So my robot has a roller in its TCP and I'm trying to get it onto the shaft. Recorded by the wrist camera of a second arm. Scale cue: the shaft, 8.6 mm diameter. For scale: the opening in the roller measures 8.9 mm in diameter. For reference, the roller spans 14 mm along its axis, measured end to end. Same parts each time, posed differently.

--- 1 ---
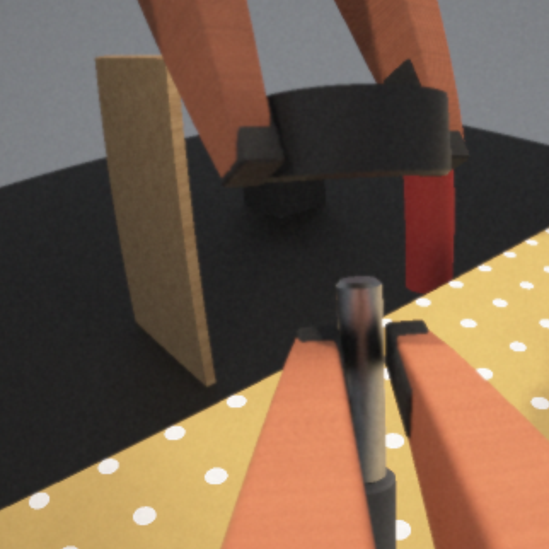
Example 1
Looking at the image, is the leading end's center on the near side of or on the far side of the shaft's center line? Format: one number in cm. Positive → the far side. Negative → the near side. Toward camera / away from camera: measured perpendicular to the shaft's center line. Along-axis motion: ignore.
0.00

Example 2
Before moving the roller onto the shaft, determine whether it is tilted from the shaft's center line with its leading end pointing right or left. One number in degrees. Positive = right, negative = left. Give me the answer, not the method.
0

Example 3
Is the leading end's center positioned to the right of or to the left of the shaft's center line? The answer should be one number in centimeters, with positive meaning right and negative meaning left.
0.00

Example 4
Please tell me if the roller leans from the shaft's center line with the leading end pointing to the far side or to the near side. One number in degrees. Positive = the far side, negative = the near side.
0
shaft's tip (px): (358, 279)
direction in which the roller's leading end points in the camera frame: [0.05, 0.98, 0.21]
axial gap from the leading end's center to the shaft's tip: 1.89 cm

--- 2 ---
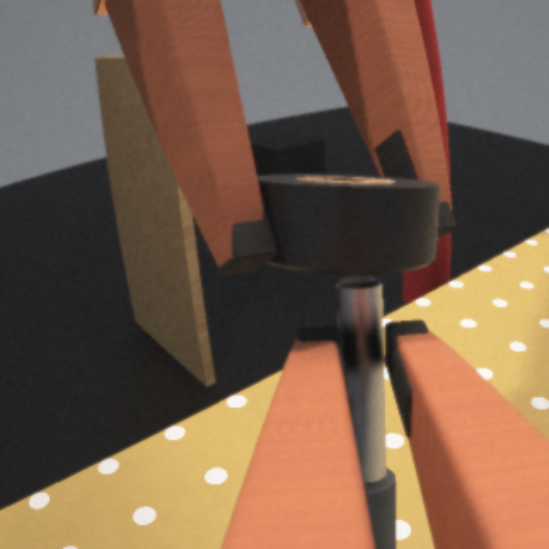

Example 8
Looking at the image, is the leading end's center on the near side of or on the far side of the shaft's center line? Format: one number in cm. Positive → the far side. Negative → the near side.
0.39

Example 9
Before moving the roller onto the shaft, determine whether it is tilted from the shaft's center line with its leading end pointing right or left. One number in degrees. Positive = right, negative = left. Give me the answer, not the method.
-5

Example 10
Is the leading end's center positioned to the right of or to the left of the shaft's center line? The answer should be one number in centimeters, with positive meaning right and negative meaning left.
-0.27

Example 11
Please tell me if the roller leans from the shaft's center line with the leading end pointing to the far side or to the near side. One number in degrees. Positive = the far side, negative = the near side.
3
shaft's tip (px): (358, 279)
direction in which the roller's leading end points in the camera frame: [-0.03, 0.96, 0.26]
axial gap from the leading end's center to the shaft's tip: 0.43 cm

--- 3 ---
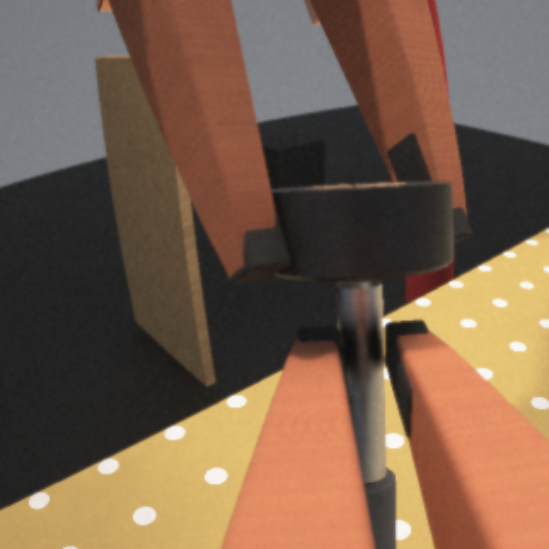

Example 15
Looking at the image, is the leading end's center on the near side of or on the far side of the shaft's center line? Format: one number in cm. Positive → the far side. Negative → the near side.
0.00

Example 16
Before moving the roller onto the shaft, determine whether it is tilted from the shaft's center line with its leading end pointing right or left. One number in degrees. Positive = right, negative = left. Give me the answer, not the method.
0

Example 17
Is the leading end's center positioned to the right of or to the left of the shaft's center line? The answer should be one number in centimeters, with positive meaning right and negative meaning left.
0.00

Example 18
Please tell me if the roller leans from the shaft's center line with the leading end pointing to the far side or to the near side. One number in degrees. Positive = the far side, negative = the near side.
0
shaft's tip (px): (358, 279)
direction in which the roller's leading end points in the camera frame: [0.05, 0.97, 0.22]
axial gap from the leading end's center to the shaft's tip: 0.30 cm

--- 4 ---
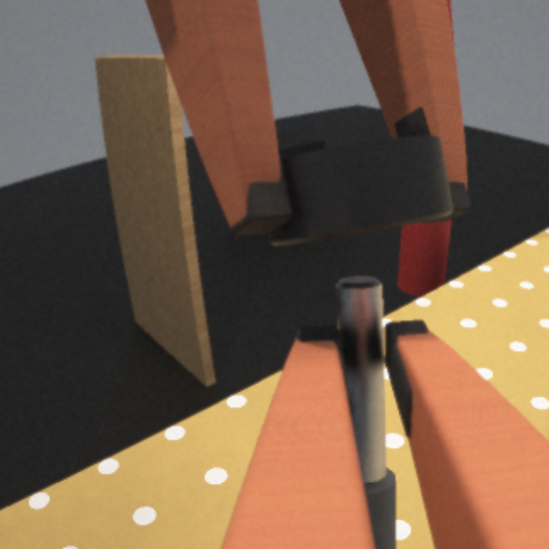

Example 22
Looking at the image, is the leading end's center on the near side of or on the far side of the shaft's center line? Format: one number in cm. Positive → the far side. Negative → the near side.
0.40

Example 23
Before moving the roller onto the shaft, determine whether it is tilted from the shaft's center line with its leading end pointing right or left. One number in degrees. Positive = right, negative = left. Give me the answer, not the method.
8

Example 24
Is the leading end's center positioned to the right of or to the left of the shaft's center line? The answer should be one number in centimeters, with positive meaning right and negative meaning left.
0.11

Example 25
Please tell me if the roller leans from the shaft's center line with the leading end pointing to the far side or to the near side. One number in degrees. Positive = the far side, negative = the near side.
-3
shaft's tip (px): (358, 279)
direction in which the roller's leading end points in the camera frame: [0.18, 0.97, 0.15]
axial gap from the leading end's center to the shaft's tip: 0.91 cm

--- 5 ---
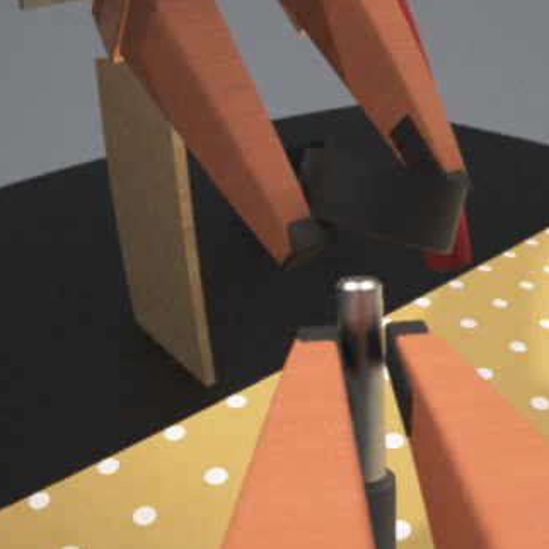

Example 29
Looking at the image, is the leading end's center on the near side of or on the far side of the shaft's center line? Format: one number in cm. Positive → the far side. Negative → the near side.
1.78

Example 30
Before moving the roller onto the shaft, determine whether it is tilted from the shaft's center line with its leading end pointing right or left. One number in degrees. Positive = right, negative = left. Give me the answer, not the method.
-16

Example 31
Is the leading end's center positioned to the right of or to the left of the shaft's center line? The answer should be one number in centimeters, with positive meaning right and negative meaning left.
0.28

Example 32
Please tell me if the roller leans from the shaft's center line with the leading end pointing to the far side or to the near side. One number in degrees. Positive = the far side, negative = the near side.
-4
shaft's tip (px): (358, 279)
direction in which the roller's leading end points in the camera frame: [-0.24, 0.96, 0.16]
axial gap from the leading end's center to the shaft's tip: 0.66 cm

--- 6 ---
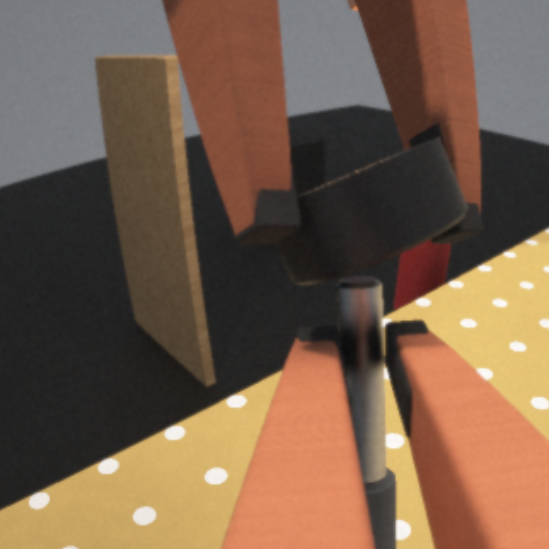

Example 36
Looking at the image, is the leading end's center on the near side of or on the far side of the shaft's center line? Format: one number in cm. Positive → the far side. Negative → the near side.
0.10

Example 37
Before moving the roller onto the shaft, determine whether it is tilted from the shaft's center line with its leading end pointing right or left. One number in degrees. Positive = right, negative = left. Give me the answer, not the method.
21

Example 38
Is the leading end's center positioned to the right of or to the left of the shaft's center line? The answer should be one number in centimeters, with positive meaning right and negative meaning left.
0.43

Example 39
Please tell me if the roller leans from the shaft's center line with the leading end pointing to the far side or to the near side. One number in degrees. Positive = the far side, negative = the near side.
1
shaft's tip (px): (358, 279)
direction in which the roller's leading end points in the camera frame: [0.40, 0.90, 0.20]
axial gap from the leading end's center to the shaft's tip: 0.61 cm

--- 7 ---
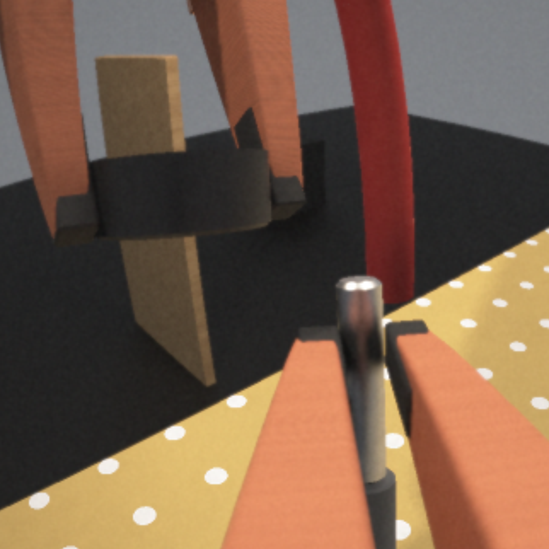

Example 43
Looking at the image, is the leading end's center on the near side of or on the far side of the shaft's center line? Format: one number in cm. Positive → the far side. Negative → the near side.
0.89

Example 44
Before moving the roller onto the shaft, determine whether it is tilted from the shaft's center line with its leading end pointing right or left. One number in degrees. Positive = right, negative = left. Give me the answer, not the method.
-1

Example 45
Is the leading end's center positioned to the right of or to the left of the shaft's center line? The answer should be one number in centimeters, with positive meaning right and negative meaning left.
-3.30

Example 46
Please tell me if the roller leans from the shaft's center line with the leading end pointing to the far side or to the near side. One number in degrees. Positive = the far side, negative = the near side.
0
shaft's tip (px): (358, 279)
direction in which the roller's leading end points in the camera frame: [0.04, 0.98, 0.21]
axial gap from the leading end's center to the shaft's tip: 1.10 cm

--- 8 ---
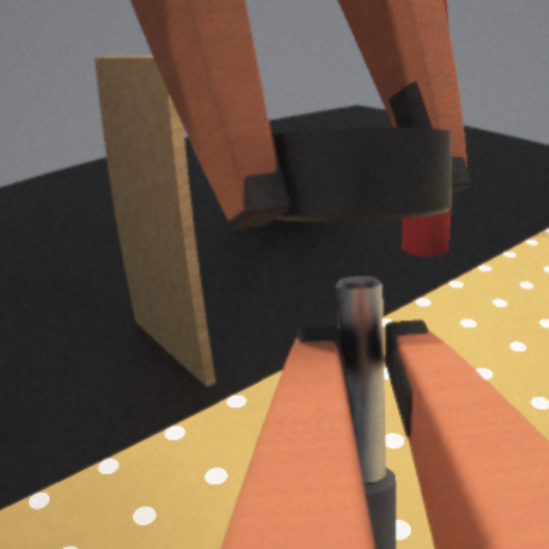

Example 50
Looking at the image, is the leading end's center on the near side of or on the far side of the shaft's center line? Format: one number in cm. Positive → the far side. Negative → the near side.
0.16

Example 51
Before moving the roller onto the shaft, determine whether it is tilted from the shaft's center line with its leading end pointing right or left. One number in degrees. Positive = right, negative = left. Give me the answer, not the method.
-1

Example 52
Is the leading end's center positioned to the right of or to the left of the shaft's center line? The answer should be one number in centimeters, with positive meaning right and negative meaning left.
0.02

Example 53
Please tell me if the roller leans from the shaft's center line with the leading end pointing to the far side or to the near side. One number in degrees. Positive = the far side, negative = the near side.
2
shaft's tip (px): (358, 279)
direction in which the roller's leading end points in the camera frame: [0.04, 0.97, 0.24]
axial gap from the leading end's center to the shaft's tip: 1.27 cm
